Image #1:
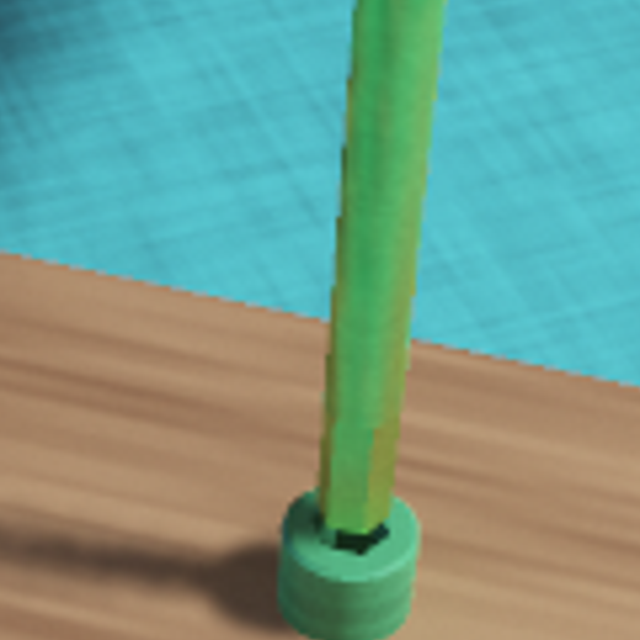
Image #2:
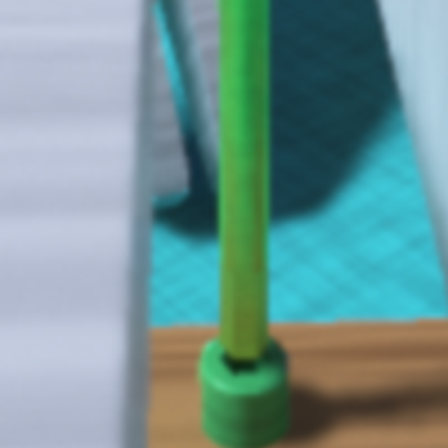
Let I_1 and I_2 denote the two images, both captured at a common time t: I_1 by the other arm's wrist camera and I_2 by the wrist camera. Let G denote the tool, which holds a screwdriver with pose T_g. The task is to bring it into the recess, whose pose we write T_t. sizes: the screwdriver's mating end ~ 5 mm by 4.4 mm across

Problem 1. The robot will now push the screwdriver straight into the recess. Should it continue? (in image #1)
Yes. It's lined up and straight, so slide it straight in.
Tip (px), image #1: (352, 511)
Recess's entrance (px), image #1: (350, 526)
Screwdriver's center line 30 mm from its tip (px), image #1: (386, 147)
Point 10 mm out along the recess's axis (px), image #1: (360, 418)
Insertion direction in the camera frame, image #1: [-0.02, 0.63, 0.78]
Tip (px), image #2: (244, 345)
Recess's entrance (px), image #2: (245, 358)
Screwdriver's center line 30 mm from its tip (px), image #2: (243, 77)
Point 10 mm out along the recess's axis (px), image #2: (244, 270)
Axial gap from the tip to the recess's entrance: 1.5 mm
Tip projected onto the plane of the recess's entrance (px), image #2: (244, 358)
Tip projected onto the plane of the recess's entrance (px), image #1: (351, 526)
